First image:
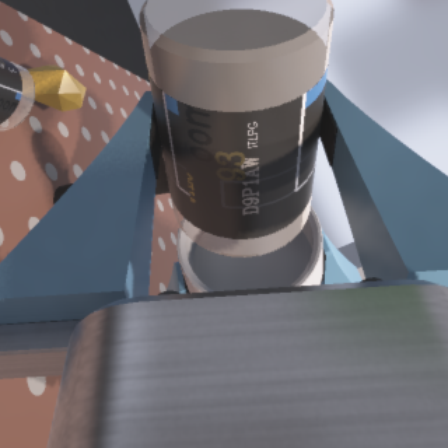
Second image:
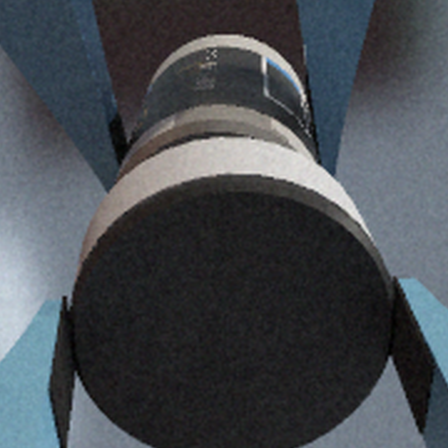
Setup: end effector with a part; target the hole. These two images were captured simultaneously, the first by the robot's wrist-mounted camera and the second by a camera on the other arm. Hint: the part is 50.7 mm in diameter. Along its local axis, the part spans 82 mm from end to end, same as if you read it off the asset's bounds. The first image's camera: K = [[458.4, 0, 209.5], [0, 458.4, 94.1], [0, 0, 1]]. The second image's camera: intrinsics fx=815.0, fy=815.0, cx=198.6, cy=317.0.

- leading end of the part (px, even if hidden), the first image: (240, 198)
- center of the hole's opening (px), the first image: (247, 234)
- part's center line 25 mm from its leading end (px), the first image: (239, 151)
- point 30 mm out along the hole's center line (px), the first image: (239, 186)
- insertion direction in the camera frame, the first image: [0.15, 0.77, 0.62]
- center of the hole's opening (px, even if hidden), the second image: (224, 277)
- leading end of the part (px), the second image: (217, 230)
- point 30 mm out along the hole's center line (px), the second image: (216, 218)
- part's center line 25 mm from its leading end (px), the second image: (220, 187)
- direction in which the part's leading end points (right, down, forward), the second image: [-0.05, 0.53, -0.85]
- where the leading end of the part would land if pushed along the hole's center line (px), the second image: (223, 277)
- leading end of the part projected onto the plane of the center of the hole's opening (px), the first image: (247, 234)
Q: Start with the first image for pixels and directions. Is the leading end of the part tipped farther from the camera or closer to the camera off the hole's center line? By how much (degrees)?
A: 1° farther
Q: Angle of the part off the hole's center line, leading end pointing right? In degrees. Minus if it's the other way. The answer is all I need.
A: -5
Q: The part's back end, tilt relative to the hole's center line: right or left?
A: right
